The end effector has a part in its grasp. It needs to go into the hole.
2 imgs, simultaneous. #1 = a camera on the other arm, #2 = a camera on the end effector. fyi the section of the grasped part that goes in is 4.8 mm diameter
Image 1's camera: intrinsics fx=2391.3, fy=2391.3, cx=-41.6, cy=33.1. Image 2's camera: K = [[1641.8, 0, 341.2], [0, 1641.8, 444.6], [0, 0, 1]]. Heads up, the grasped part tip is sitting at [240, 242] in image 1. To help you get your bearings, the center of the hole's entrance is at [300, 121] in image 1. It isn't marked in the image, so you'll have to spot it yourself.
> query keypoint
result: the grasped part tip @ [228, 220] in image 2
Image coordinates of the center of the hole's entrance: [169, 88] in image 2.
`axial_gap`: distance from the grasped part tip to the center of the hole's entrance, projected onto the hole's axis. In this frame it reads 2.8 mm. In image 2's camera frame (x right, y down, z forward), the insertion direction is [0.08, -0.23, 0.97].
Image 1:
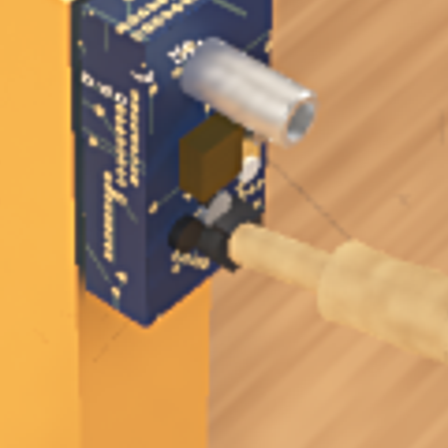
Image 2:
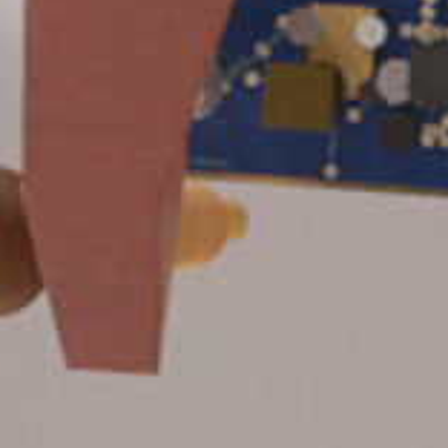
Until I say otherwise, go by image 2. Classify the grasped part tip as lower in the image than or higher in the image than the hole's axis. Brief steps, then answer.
Leading end at [228, 220], hole at [169, 88]
Gap along the axis ≈ 2.8 mm
Pushed straight in, it lands at [232, 218]
Its miss has a component of 129.7 px toward the bottom of the picture
Scale that way ≈ 8.93 px/mm
Offset = 129.7 / 8.93 = 14.5 mm
Final answer: Lower
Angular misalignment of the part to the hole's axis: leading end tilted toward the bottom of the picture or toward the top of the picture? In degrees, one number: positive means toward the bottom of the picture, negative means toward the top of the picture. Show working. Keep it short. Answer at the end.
Leading end at [228, 220]
50 mm back along its center line: [38, 236]
If it were straight, that would be at [140, 279]
The difference has a component of 40.8 px toward the top of the picture
At about 11.99 px/mm, that's 40.8 / 11.99 = 3.4 mm
Its back end leans asin(3.4 / 50) = 4° that way, so its leading end points toward the bottom of the picture
Final answer: 4
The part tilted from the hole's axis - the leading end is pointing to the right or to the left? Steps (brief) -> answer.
Leading end at [228, 220]
50 mm back along its center line: [38, 236]
If it were straight, that would be at [140, 279]
The difference has a component of 102.6 px to the left
At about 11.81 px/mm, that's 102.6 / 11.81 = 8.7 mm
Its back end leans asin(8.7 / 50) = 10° that way, so its leading end points to the right
Final answer: Right
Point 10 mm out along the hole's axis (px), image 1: [368, 159]
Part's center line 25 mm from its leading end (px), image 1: [422, 311]
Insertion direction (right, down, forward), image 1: [-0.70, -0.42, 0.57]
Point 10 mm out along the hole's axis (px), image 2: [152, 90]
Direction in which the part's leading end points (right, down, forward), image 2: [0.25, -0.16, 0.95]
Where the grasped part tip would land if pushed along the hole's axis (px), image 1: [222, 230]
